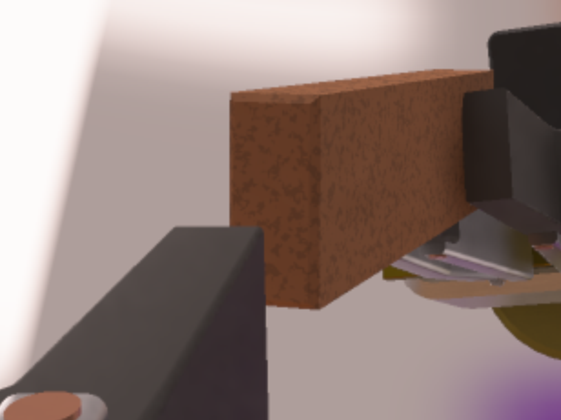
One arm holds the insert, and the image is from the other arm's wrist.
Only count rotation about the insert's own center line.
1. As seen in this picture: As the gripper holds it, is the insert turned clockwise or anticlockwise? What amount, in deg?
clockwise, 9°
